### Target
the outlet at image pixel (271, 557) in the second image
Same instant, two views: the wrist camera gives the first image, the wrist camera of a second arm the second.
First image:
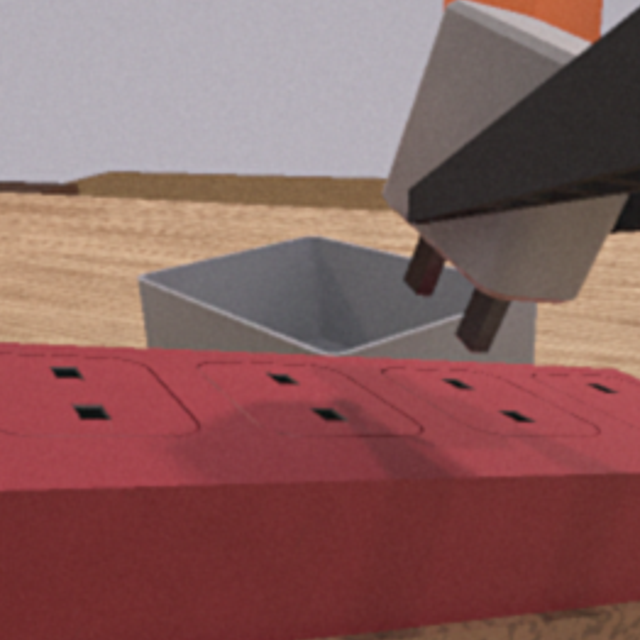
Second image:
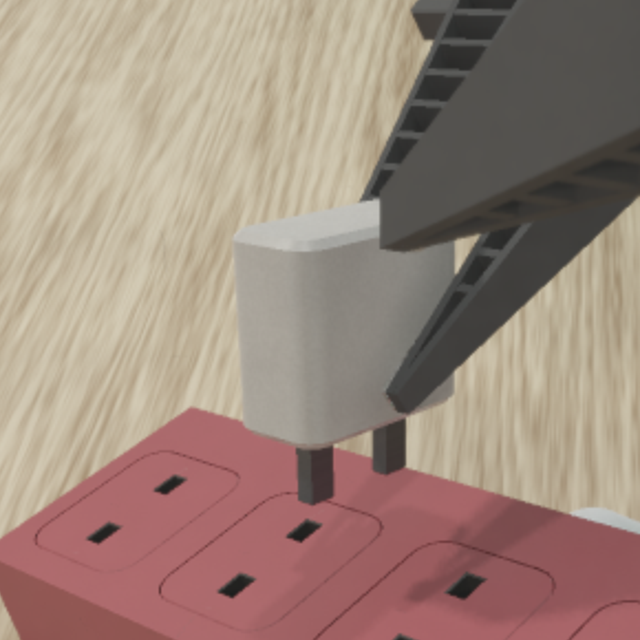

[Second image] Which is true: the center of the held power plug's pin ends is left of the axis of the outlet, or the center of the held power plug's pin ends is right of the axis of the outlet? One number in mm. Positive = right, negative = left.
21.2
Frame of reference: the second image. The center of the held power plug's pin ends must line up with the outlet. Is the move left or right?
Left
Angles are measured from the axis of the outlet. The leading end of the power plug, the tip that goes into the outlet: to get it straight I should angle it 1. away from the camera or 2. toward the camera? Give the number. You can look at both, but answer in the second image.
1
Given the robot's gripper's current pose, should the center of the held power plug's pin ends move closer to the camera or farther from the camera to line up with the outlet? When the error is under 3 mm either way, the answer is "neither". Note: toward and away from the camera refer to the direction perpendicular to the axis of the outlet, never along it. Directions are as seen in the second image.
Farther
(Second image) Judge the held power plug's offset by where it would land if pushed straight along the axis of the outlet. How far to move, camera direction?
13.1 mm away from the camera.
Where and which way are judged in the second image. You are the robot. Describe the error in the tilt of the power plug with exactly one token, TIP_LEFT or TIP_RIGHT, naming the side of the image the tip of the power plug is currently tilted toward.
TIP_LEFT
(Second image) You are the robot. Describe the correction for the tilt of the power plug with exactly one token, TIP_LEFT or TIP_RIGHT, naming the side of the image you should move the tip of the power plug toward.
TIP_RIGHT
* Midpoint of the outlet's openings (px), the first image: (485, 399)
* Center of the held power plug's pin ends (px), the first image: (442, 316)
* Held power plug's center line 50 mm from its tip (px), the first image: (547, 61)
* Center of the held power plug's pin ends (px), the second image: (353, 485)
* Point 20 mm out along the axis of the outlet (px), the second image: (247, 482)
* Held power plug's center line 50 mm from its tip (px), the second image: (347, 239)
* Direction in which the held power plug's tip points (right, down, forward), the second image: [0.02, 0.91, 0.42]
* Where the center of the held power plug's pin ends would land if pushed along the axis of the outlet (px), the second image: (374, 563)
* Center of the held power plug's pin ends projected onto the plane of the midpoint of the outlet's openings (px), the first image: (420, 411)
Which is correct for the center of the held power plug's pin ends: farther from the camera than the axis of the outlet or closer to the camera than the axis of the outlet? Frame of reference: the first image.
Closer
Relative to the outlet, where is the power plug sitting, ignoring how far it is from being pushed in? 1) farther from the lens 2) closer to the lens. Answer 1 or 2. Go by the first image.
2
